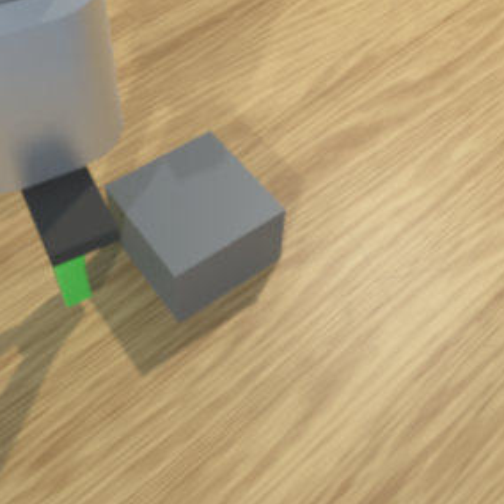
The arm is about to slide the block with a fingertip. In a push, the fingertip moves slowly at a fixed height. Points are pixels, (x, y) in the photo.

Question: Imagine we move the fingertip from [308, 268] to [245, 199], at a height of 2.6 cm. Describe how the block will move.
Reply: It slides, and turns counterclockwise by about 30° (seen from above).
